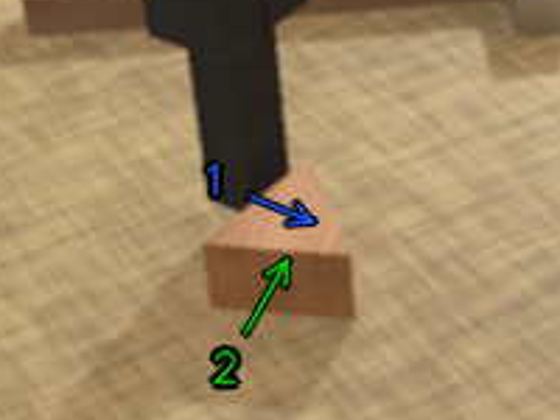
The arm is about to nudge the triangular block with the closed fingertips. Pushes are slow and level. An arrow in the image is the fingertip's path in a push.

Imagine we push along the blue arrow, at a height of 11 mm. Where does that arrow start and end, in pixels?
From (249, 196) to (312, 221)

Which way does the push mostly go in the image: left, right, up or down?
right

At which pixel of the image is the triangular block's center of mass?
(291, 249)

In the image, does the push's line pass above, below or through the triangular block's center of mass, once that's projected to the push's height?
Above it

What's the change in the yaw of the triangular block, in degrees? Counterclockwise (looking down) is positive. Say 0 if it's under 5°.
-28
